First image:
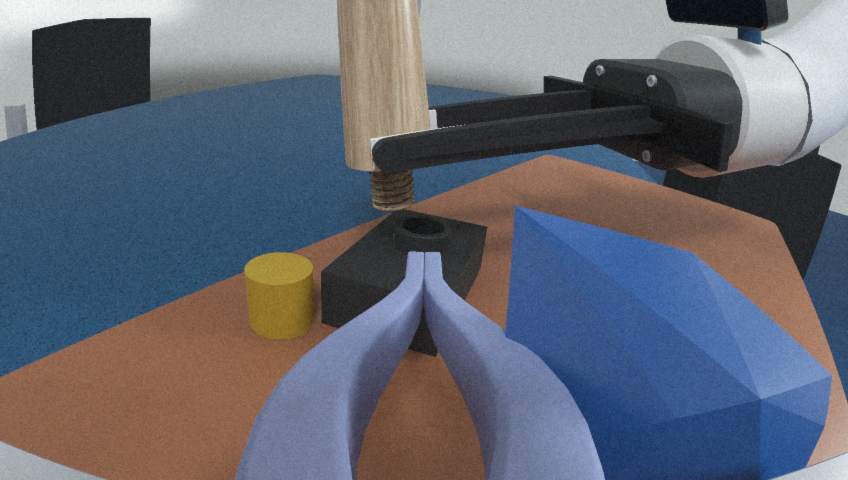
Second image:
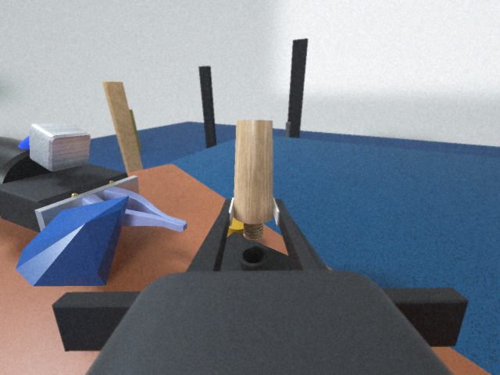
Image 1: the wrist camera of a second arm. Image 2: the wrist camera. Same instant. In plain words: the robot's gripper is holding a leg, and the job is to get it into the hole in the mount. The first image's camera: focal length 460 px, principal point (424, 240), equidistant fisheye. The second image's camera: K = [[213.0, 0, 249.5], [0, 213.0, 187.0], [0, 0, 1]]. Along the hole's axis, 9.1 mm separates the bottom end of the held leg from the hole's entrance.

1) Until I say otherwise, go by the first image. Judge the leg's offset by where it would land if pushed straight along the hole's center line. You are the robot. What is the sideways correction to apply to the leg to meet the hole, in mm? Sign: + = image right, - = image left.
+11.5 mm

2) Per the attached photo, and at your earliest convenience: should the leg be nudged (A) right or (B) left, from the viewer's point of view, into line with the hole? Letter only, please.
A

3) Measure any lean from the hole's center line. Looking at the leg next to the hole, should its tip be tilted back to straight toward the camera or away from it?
Its tip should be tilted back toward the camera.

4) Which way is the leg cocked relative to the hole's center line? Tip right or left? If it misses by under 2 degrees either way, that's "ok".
right

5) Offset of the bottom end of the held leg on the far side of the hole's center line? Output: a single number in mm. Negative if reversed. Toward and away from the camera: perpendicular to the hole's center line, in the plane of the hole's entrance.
-3.7
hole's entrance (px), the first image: (423, 225)
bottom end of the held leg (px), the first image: (393, 203)
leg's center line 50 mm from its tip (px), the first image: (381, 64)
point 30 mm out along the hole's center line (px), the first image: (431, 148)
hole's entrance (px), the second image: (253, 255)
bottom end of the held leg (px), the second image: (253, 235)
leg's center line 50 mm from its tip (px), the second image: (253, 173)
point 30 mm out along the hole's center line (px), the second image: (253, 222)
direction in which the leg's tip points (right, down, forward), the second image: [-0.01, 0.96, 0.27]
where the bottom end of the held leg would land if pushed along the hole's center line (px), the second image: (253, 244)
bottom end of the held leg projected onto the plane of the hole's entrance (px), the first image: (391, 226)
